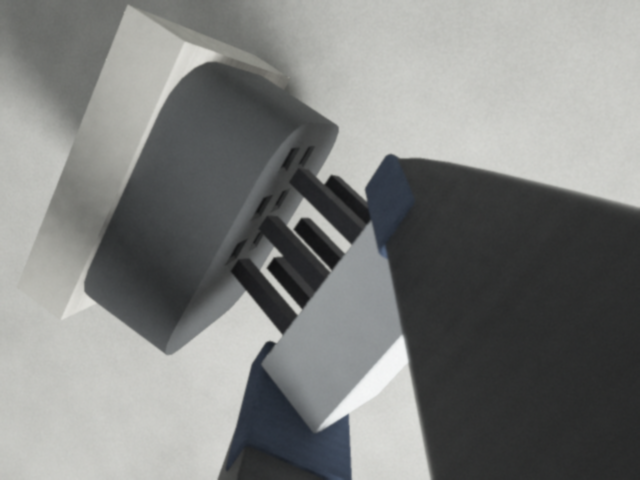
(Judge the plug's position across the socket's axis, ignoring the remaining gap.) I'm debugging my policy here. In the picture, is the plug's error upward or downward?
Downward

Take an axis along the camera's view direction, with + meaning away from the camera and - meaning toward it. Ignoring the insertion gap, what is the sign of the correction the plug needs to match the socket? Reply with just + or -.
+

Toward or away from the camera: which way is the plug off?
Toward the camera

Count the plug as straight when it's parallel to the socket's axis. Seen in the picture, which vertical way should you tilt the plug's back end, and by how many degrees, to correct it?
Up, 11°

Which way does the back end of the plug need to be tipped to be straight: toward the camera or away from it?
The back end needs to be tipped away from the camera.

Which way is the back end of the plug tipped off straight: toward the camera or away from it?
The back end is tipped toward the camera.

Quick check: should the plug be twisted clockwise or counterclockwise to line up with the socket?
clockwise
